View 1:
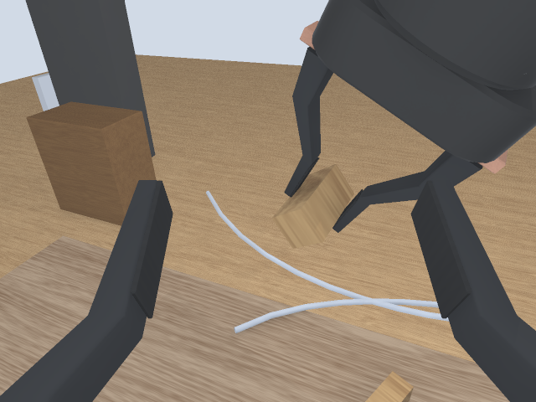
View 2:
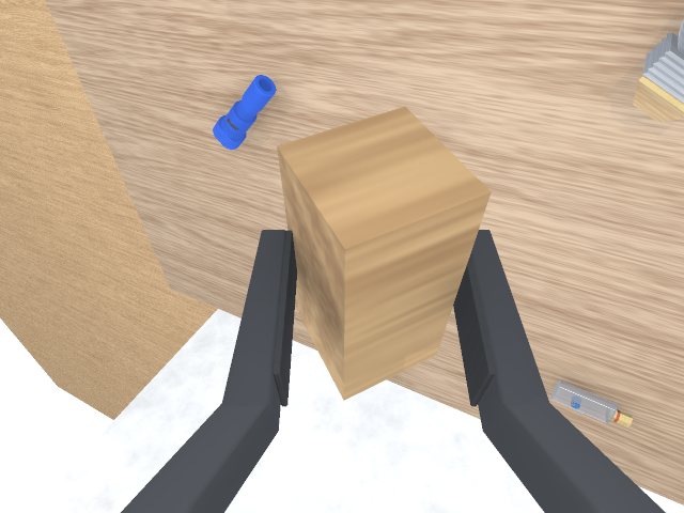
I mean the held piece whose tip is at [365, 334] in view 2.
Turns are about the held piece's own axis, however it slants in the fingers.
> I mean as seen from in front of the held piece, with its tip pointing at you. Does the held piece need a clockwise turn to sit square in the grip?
no

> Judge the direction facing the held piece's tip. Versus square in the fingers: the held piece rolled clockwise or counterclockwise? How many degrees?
clockwise, 27 deg
